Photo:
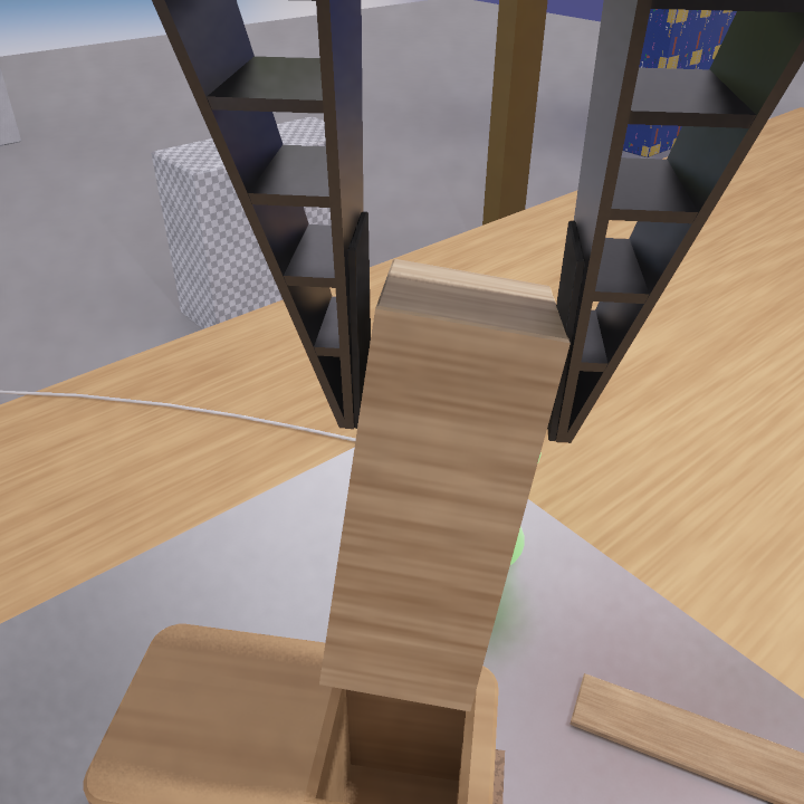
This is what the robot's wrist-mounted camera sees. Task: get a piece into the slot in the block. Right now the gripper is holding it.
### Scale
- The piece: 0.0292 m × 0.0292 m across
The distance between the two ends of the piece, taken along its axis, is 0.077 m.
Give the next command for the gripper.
Swing the piece's back end 8° left and 11° towards the camera, pivoting on its tip. Twist it 3° clockwise, as seen from its back end. Shift the piece 1 mm left and 4 mm towards the camera. Then guide it straight in.
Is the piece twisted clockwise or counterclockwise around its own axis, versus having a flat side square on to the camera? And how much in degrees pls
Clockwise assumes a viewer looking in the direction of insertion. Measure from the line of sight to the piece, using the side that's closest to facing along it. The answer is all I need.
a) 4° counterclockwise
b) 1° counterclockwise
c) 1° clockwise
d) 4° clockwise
a
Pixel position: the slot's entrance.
(396, 737)
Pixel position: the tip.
(400, 645)
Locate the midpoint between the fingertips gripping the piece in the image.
(455, 410)
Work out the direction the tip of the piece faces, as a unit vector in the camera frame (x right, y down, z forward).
[-0.16, 0.89, 0.42]
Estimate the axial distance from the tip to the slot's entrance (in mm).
27
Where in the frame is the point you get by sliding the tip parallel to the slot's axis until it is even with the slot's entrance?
(399, 719)
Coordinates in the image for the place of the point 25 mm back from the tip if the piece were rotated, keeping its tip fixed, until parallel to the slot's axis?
(401, 563)
